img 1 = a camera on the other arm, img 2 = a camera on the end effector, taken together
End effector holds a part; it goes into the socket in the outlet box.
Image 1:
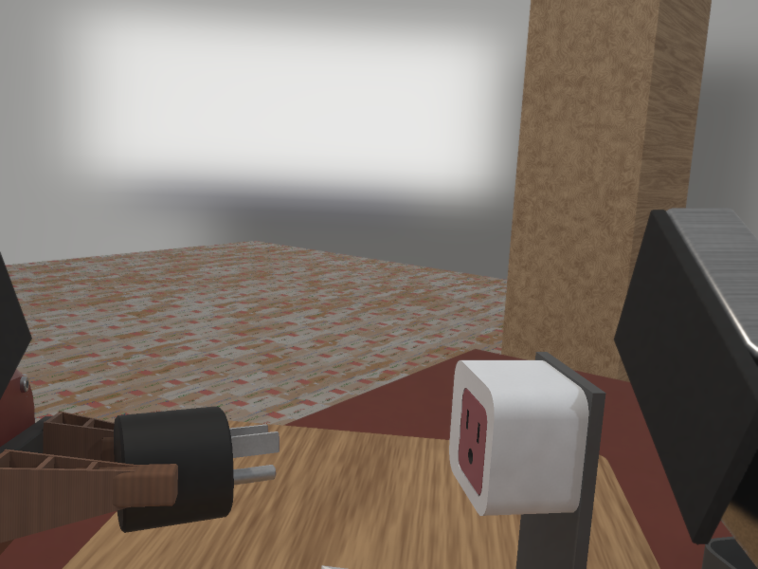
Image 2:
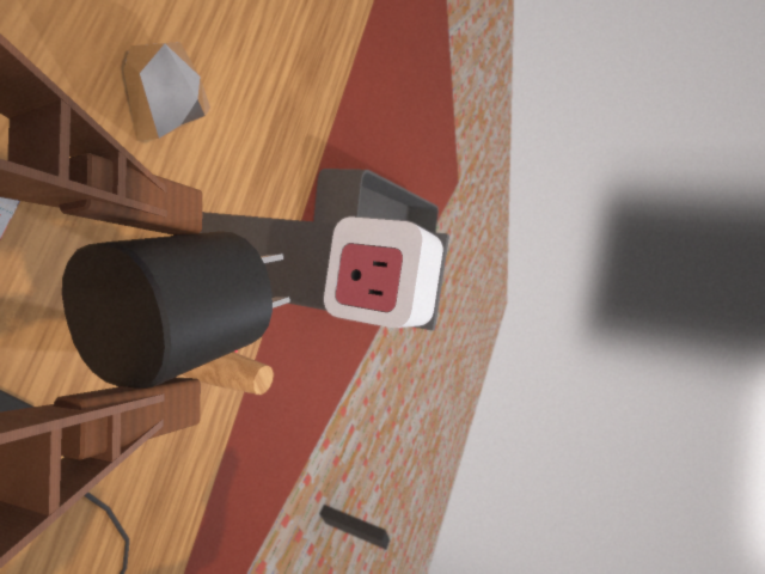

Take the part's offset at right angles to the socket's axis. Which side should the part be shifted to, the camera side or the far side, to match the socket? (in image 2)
The camera side, 0.8 mm.
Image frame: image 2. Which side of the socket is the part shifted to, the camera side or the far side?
The far side, 0.8 mm.
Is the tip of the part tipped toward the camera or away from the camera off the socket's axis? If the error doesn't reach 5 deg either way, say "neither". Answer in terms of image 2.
neither
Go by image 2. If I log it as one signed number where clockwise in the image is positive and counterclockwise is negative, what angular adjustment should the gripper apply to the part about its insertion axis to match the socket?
10°
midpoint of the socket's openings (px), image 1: [471, 440]
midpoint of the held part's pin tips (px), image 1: [273, 453]
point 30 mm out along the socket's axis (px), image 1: [386, 441]
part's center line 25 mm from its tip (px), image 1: [195, 463]
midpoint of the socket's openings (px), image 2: [367, 276]
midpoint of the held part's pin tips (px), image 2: [265, 279]
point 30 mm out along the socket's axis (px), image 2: [333, 270]
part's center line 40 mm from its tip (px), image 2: [143, 310]
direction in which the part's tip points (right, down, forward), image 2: [0.44, -0.19, 0.88]
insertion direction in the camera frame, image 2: [0.41, 0.05, 0.91]
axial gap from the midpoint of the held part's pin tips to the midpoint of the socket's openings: 68.0 mm
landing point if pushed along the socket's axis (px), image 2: [364, 290]
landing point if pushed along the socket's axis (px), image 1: [476, 449]
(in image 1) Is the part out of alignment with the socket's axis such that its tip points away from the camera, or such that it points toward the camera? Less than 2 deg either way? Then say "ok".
away
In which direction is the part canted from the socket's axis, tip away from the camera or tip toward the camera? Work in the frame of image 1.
away
